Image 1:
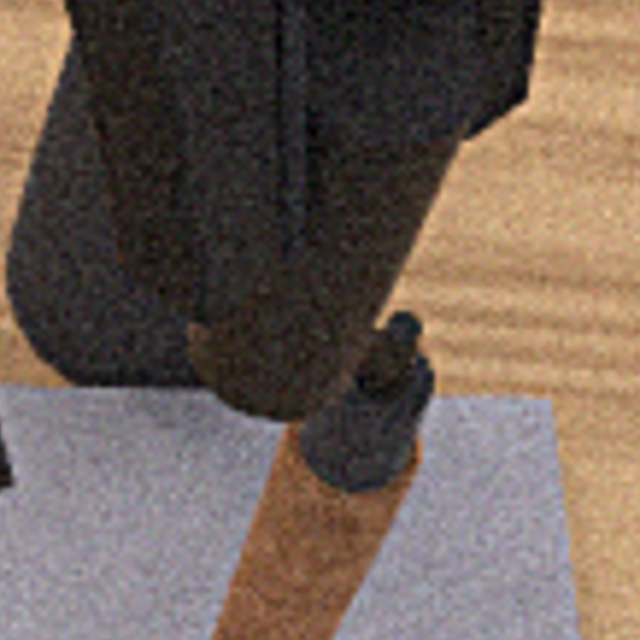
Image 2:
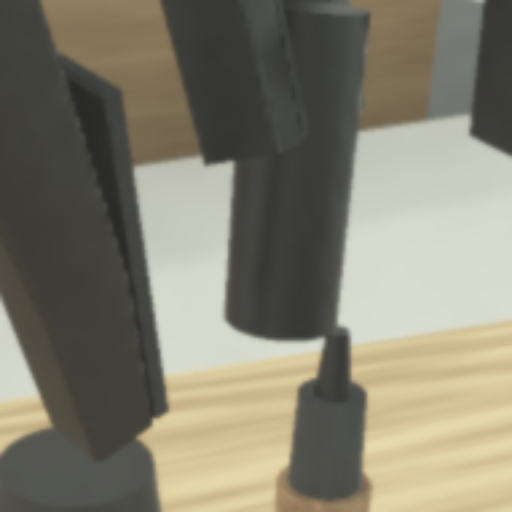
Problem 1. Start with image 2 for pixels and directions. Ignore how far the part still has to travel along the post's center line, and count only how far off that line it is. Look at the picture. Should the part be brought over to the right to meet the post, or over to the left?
right
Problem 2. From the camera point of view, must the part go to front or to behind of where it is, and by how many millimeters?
To behind, 12.8 mm
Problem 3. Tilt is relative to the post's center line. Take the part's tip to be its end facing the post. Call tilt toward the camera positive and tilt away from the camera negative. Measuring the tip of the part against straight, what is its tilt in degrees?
+5°
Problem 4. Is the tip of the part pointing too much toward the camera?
Yes
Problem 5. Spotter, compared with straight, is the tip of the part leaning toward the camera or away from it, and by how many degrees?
Toward the camera, 5°
